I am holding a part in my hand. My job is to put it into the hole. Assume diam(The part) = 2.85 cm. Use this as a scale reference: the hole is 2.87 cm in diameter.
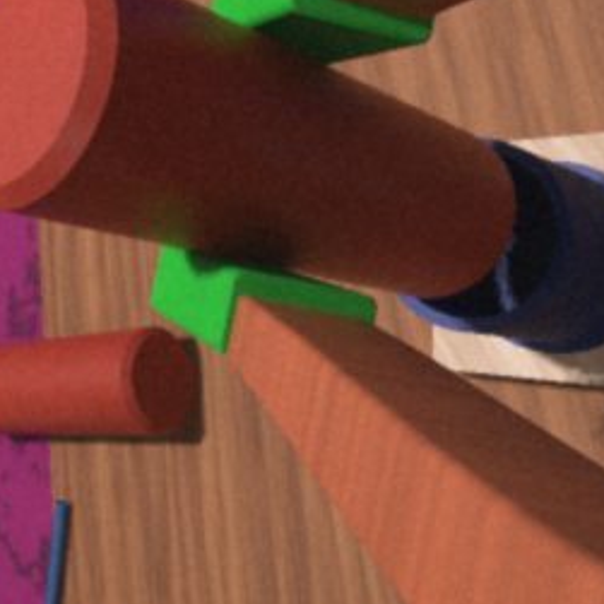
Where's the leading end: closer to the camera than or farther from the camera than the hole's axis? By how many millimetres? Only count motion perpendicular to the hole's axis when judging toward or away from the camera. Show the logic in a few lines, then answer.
Leading end at [432, 212], hole at [466, 233]
Gap along the axis ≈ 9.0 mm
Pushed straight in, it lands at [458, 219]
Its miss has a component of 12.0 px farther from the camera
Scale that way ≈ 5.76 px/mm
Offset = 12.0 / 5.76 = 2.1 mm
=> farther, 2.1 mm
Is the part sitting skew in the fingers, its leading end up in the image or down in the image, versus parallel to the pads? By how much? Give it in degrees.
down, 1°
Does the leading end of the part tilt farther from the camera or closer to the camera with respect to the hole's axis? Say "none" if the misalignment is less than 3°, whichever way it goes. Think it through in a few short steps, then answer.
Leading end at [432, 212]
50 mm back along its center line: [240, 148]
If it were straight, that would be at [239, 157]
The difference has a component of 2.0 px farther from the camera
At about 5.99 px/mm, that's 2.0 / 5.99 = 0.3 mm
Its tail end leans asin(0.3 / 50) = 0° that way
=> none
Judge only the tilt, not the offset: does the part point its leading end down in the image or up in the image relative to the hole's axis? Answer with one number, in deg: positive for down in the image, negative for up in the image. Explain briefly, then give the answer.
Leading end at [432, 212]
50 mm back along its center line: [240, 148]
If it were straight, that would be at [239, 157]
The difference has a component of 9.1 px up in the image
At about 7.74 px/mm, that's 9.1 / 7.74 = 1.2 mm
Its tail end leans asin(1.2 / 50) = 1° that way, so its leading end points down in the image
=> 1
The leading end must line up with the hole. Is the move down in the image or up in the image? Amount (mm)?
down, 1.8 mm
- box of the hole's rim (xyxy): [389, 150, 556, 318]
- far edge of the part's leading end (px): [368, 195]
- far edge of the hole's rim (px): [392, 212]
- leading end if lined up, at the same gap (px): [440, 226]
